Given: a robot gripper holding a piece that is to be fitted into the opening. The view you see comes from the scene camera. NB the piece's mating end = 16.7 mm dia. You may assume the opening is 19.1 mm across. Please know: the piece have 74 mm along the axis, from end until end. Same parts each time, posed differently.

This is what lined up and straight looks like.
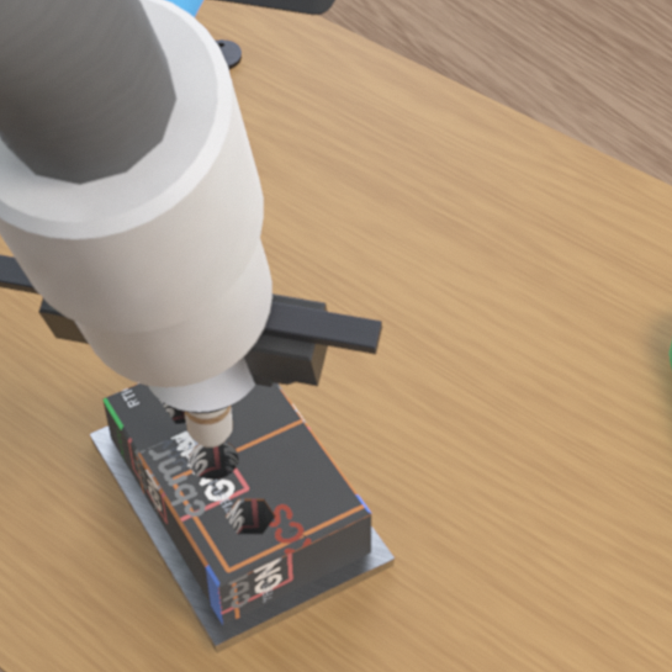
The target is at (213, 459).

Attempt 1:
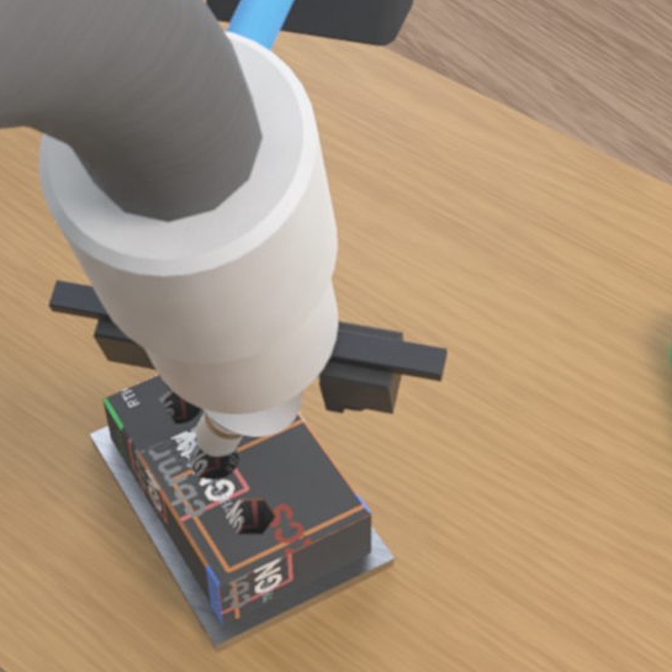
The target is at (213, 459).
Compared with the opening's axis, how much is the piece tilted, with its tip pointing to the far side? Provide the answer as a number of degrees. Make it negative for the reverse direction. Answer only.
8
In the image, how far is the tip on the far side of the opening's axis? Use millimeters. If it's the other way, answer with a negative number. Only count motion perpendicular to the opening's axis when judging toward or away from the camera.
2.4
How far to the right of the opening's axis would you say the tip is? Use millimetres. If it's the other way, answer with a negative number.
0.7
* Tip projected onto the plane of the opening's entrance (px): (215, 454)
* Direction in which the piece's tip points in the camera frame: [-0.32, 0.55, 0.77]

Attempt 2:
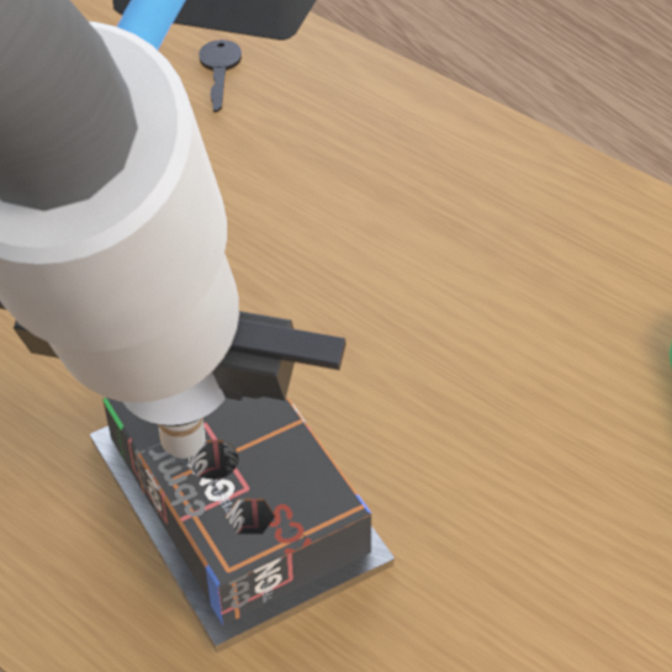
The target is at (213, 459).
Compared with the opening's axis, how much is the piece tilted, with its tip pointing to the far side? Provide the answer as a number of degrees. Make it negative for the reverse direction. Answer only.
0
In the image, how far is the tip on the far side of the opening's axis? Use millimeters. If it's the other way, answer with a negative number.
6.6
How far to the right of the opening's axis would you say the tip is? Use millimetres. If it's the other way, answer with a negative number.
-10.4
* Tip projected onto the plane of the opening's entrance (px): (184, 449)
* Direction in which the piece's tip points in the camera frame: [0.05, 0.65, 0.76]

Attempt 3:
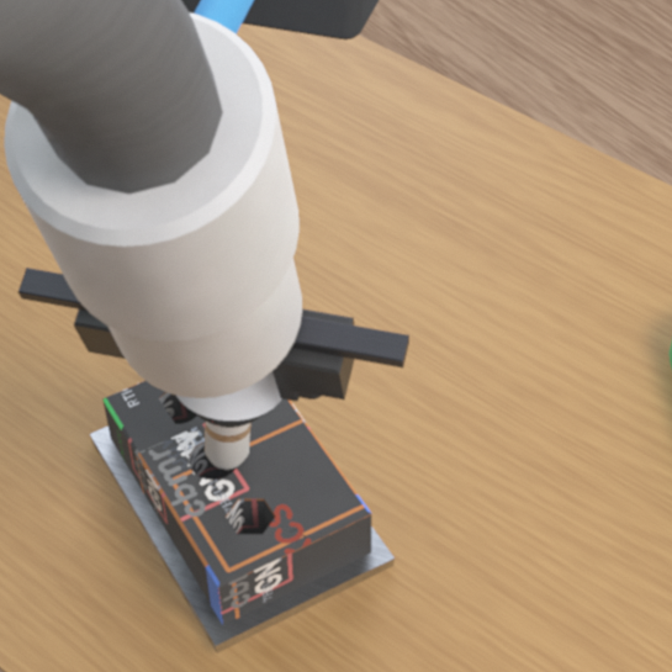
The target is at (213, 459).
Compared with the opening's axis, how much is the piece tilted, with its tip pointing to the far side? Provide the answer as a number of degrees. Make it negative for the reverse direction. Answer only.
-7
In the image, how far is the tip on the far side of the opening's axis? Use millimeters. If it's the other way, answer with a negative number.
-1.5
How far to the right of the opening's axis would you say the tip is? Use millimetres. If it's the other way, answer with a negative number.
4.9
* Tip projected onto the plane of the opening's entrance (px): (226, 461)
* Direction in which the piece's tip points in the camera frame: [-0.04, 0.75, 0.66]

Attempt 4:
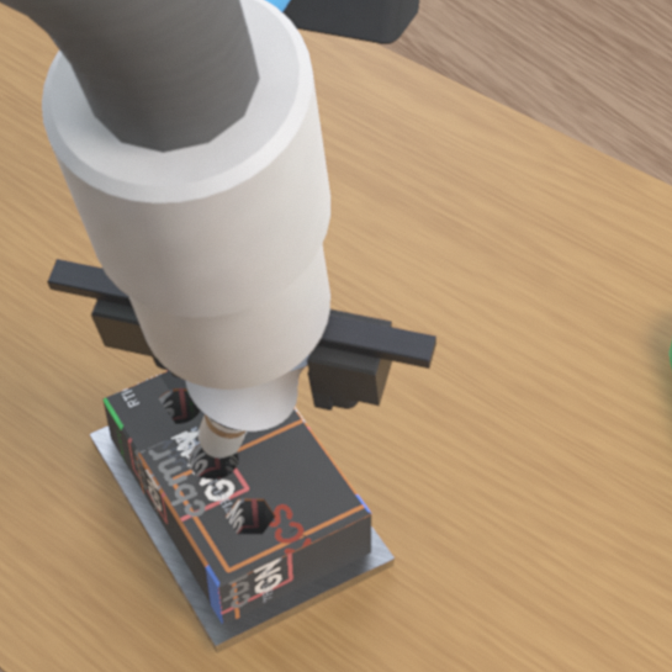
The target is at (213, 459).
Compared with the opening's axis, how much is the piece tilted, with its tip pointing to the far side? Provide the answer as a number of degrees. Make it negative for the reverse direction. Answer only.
4
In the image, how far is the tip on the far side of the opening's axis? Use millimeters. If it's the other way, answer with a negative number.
4.1
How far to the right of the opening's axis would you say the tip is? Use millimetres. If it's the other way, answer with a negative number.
2.0
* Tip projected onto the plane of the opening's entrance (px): (218, 450)
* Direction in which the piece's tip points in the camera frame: [-0.24, 0.60, 0.76]

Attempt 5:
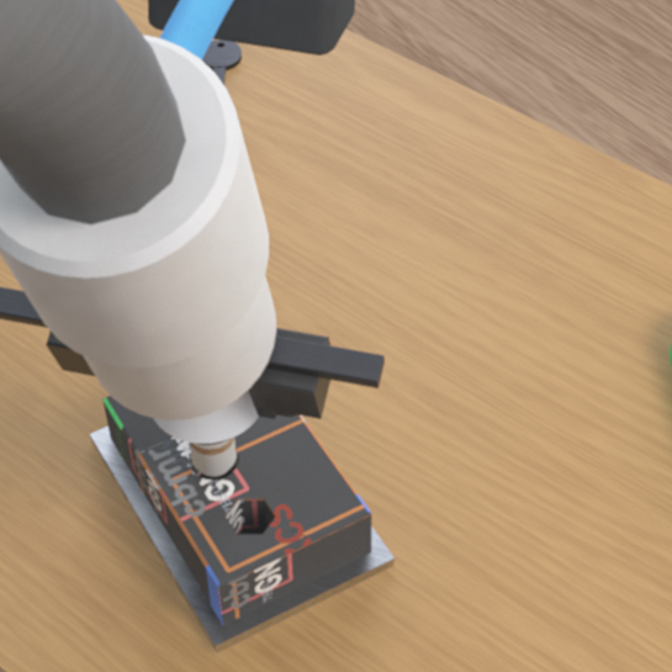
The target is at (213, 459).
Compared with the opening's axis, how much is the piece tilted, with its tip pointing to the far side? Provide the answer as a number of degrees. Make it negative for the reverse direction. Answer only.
0
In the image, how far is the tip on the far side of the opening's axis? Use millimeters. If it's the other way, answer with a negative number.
-3.4
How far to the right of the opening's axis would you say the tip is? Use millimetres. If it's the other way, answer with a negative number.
0.2
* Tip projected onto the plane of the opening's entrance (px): (215, 466)
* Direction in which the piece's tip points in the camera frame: [0.05, 0.65, 0.76]
